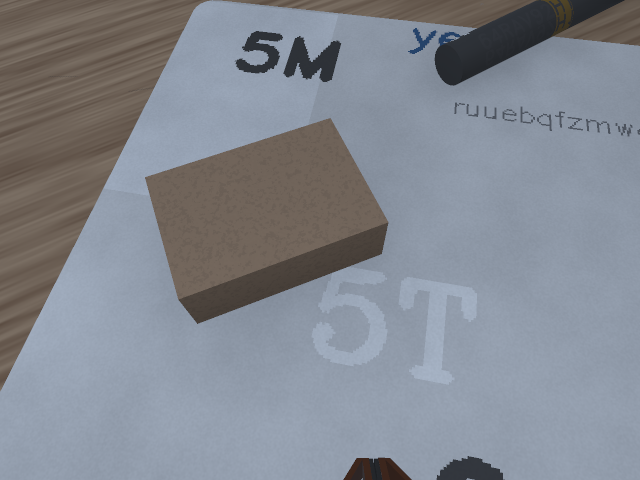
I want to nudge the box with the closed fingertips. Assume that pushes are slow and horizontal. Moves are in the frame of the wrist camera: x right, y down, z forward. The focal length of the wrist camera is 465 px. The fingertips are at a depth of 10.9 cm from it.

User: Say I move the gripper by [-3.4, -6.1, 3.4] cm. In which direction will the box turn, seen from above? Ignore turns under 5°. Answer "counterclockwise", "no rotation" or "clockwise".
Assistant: clockwise

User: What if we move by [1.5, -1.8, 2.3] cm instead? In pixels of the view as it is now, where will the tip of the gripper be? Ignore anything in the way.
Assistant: [417, 363]
